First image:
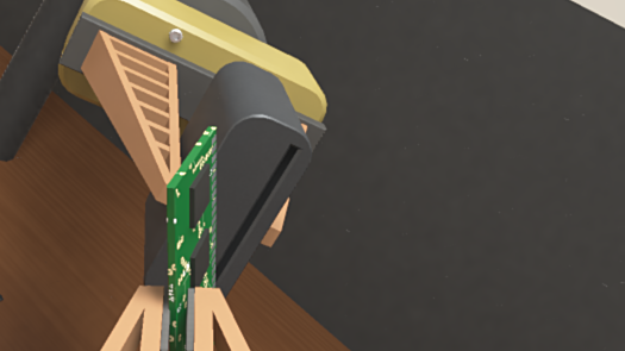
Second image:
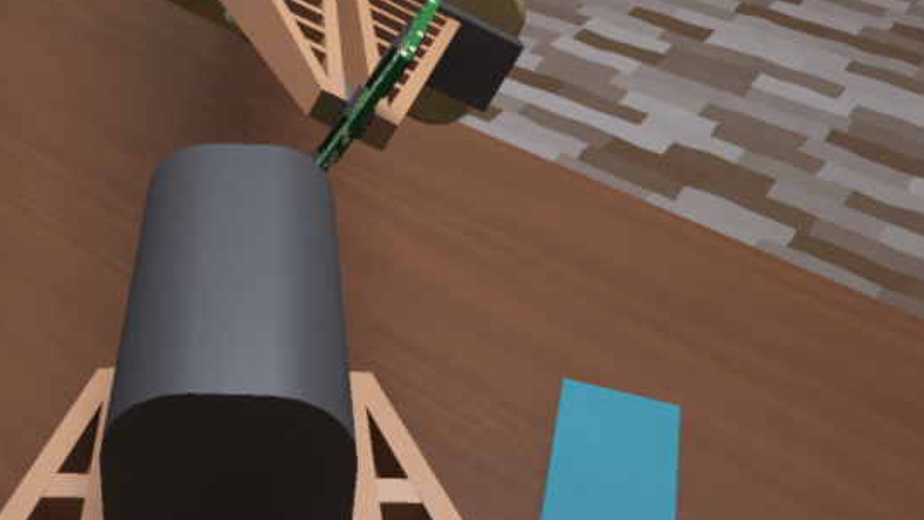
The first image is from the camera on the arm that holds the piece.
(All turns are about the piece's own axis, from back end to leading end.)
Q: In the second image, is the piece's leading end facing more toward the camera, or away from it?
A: Toward
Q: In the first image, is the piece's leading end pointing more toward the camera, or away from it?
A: Away
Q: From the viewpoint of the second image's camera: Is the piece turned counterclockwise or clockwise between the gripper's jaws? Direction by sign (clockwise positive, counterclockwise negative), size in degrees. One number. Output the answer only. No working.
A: 2.8
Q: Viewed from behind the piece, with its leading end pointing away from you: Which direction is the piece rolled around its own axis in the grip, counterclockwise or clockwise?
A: Counterclockwise
